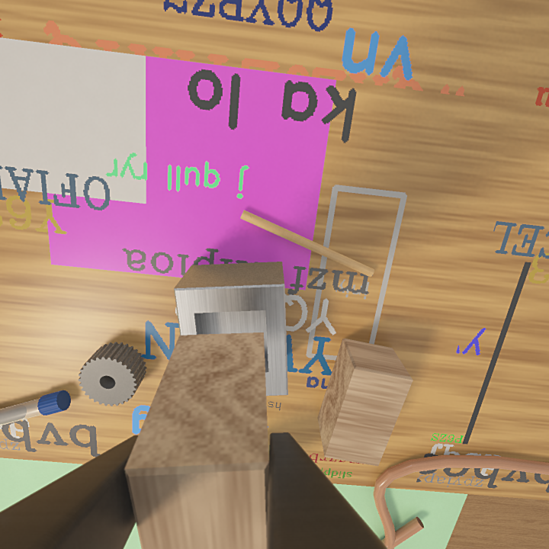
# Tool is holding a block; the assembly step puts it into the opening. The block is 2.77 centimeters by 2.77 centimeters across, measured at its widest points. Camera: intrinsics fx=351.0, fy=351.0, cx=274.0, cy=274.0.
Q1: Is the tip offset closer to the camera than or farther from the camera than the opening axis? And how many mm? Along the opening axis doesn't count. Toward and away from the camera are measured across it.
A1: closer, 4 mm
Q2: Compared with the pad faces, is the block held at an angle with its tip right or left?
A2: left
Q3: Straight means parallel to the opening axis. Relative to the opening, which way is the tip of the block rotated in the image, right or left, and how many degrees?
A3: Left, 3 degrees
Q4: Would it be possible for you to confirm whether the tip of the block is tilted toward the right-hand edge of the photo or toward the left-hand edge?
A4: It is tilted toward the left-hand edge.
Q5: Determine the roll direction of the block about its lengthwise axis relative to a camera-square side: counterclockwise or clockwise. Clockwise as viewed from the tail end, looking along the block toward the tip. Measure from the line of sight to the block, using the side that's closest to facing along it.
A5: counterclockwise
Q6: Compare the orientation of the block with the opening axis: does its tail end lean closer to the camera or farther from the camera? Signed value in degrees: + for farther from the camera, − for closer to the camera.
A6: 1
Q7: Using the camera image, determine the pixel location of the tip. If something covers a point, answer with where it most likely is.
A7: [224, 367]
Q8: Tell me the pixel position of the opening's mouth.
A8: [232, 343]
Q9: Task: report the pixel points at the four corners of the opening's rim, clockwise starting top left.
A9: [193, 313], [265, 310], [268, 372], [201, 374]
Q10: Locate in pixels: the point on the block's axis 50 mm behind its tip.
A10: [204, 506]
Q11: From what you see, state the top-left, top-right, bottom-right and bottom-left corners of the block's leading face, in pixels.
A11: [183, 336], [260, 333], [262, 396], [190, 399]
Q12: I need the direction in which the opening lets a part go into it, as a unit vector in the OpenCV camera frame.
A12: [-0.01, -0.31, 0.95]
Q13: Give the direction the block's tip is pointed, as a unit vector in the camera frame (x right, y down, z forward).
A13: [-0.05, -0.34, 0.94]
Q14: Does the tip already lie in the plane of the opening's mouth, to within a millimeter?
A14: no
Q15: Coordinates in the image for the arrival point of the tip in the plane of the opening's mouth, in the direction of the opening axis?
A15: [232, 333]
